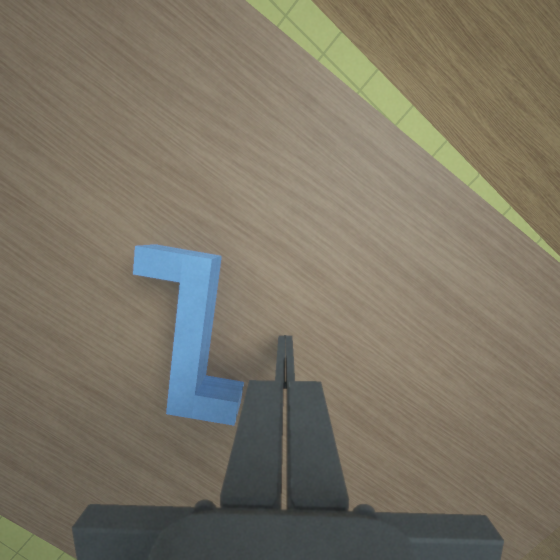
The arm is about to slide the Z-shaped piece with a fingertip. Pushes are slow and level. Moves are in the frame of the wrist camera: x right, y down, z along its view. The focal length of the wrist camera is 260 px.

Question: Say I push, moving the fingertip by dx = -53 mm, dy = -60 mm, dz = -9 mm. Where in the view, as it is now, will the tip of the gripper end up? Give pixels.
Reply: (199, 254)

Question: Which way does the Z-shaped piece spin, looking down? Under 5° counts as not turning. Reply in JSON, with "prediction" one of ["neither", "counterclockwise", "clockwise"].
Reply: {"prediction": "counterclockwise"}

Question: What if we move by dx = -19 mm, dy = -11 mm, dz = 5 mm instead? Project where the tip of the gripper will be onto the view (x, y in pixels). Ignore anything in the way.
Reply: (256, 330)

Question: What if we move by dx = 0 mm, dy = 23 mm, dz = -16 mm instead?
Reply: (285, 394)
